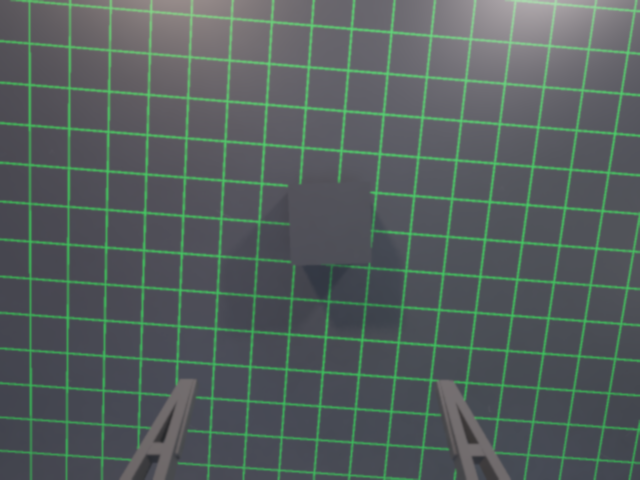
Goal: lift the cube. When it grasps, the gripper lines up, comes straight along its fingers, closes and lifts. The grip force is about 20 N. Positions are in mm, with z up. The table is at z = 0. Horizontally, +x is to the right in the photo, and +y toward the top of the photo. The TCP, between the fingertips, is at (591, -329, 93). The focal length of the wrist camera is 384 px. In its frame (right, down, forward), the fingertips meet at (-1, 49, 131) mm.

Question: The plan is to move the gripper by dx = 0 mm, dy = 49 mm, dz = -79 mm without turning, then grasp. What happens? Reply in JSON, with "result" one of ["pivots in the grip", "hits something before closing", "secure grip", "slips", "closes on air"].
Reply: {"result": "secure grip"}

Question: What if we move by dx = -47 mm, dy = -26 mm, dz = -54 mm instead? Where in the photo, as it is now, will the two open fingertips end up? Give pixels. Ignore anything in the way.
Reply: (138, 379) and (304, 380)

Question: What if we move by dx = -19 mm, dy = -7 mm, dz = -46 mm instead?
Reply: (188, 349) and (364, 350)

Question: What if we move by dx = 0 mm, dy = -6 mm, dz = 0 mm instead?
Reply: (198, 399) and (434, 400)

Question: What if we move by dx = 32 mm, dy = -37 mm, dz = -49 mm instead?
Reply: (299, 406) and (468, 407)
